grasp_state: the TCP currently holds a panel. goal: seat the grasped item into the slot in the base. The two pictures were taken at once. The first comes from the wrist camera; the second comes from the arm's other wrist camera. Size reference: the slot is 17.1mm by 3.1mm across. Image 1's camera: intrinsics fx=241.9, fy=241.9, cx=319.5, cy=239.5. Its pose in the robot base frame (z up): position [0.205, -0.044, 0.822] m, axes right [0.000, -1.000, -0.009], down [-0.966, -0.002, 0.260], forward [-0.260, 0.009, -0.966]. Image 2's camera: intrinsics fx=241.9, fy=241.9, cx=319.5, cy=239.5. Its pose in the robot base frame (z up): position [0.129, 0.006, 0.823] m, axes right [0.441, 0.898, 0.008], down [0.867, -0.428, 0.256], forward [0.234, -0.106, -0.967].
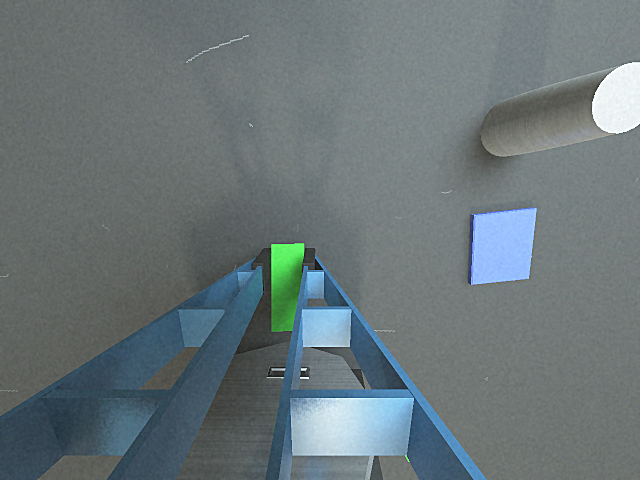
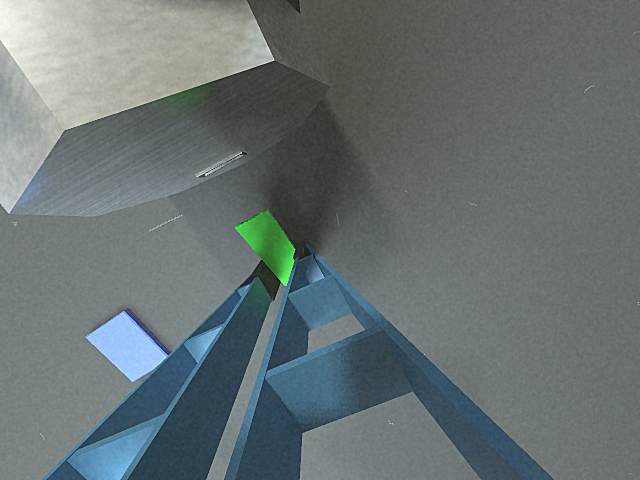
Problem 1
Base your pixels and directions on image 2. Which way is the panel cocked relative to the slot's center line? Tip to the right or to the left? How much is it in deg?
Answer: Left, 8 deg
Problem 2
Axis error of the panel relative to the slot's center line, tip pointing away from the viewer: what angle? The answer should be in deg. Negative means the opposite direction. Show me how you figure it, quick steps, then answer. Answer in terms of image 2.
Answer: If it were straight, the panel would be seen about 92° from end-on
It's seen about 112° from end-on
Its back end leans 112 - 92 = 20° away from the viewer, so its tip points toward the viewer
Answer: -20
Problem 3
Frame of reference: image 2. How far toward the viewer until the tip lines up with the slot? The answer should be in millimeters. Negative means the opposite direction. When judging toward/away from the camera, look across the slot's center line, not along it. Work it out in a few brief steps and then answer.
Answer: Image 2: tip at [251, 218], slot at [222, 165]
Image 1: tip at [288, 330], slot at [288, 371]
Let g be the gap along the axis, d the offset away from image 2's camera, and s the offset to the right in image 2
s ≈ -0.4 mm
In image 2 it looks 23.2 mm out along the axis: 0.98 g + 0.19 d = 23.2
In image 1 it looks 17.6 mm out along the axis: 0.73 g + 0.61 d + 0.32 s = 17.6
Solving: g = 23.5 mm, d = 1.0 mm
Answer: 1.0
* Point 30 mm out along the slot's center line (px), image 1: [286, 319]
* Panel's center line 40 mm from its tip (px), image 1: [288, 248]
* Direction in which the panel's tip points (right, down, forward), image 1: [0.02, 0.99, -0.11]
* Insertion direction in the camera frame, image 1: [0.00, 0.97, 0.26]
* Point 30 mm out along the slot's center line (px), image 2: [259, 231]
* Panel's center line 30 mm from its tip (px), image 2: [286, 263]
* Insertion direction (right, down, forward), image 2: [-0.44, -0.87, -0.23]
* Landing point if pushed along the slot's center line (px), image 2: [221, 166]
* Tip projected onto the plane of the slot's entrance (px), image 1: [290, 370]
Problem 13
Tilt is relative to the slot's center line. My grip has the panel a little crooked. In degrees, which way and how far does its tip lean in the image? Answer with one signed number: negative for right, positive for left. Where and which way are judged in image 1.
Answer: 2°
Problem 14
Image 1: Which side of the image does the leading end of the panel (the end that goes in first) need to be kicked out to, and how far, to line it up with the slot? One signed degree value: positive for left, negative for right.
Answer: -2°
